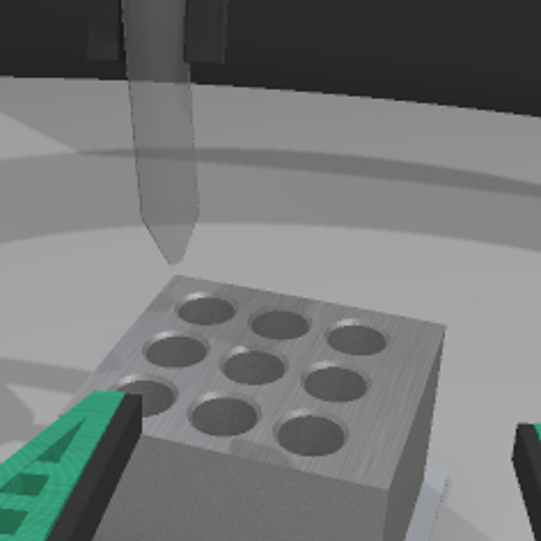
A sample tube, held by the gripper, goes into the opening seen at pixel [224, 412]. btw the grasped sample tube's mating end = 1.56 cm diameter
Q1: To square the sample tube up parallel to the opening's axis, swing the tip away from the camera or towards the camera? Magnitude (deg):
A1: 3 degrees away
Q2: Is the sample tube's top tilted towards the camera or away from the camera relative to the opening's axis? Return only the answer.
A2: away
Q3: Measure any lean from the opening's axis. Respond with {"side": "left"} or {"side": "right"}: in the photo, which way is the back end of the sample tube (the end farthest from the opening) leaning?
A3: {"side": "left"}
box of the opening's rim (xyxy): [191, 393, 257, 433]
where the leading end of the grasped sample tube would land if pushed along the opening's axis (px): (179, 383)
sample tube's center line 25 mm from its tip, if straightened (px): (171, 177)
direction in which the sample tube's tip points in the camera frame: [0.02, 0.82, 0.57]
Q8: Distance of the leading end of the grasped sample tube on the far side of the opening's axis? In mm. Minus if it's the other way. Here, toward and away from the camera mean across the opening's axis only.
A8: 15.2
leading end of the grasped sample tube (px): (174, 261)
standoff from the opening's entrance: 41.1 mm
